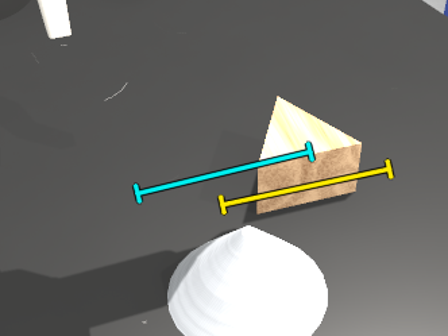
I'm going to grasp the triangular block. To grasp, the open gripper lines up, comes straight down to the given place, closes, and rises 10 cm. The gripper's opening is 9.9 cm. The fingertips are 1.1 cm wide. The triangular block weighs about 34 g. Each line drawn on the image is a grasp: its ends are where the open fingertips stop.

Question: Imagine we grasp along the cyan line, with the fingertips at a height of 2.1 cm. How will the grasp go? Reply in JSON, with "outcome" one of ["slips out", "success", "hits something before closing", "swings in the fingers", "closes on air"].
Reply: {"outcome": "hits something before closing"}
